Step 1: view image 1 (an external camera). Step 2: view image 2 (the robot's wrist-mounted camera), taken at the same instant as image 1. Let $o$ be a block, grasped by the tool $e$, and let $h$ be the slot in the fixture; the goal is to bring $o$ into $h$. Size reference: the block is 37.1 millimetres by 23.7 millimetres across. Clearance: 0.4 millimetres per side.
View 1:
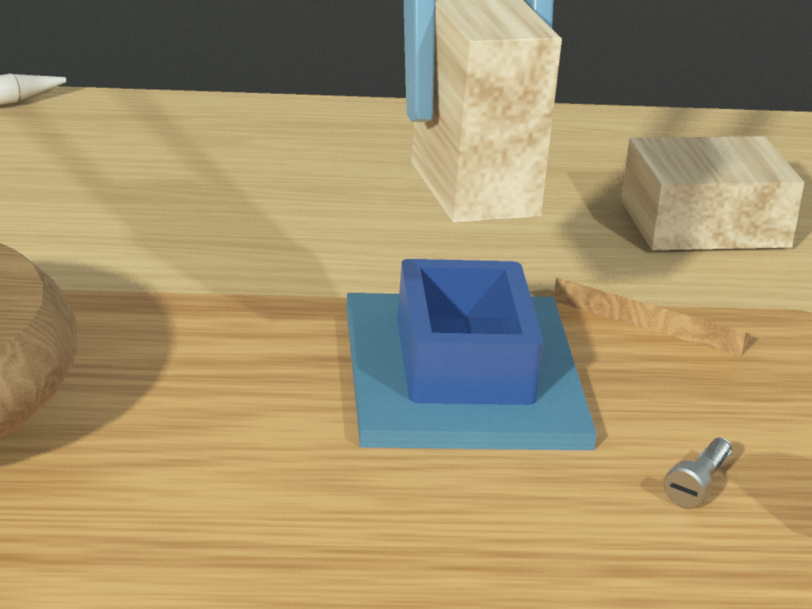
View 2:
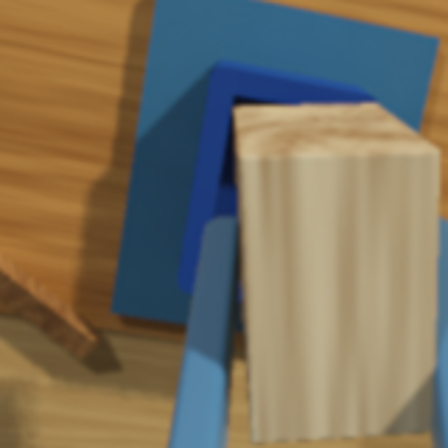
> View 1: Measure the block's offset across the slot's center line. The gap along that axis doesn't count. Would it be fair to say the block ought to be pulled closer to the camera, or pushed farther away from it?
pushed

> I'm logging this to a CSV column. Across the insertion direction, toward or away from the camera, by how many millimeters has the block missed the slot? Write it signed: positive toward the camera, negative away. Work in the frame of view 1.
5.3

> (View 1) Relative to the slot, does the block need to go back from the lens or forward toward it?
Back from the lens, 5.3 mm.

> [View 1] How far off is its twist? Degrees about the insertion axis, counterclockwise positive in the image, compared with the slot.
+12.1

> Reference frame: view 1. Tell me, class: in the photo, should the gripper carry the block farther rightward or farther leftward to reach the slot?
It should carry it farther rightward.
